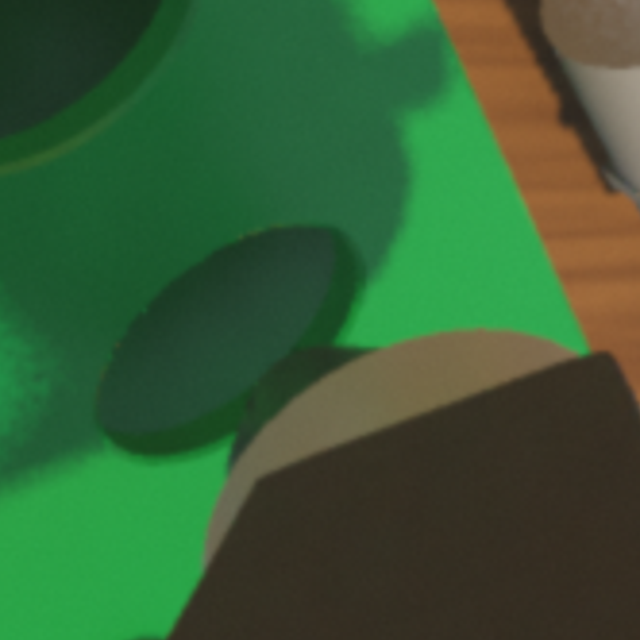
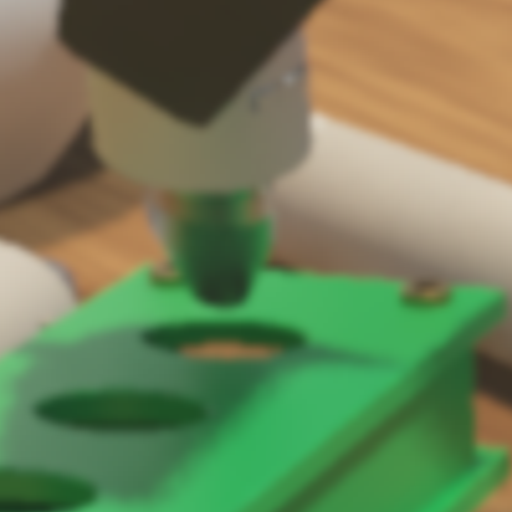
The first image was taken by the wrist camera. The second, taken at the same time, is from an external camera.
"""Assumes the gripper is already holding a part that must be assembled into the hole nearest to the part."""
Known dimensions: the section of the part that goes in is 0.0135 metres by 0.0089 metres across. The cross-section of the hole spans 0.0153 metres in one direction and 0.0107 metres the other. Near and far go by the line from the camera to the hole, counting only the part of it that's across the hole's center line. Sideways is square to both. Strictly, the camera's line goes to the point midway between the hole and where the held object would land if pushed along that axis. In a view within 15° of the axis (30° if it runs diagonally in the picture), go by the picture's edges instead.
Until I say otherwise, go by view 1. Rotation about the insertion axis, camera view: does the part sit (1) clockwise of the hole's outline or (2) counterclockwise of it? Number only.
1
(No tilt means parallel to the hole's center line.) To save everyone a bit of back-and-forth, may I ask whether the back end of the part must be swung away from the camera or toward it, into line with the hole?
Away
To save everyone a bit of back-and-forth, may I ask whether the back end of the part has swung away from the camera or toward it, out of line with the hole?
Toward
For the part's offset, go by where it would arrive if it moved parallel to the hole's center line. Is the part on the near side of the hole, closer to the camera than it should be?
No
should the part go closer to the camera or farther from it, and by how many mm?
closer to the camera, 3.0 mm
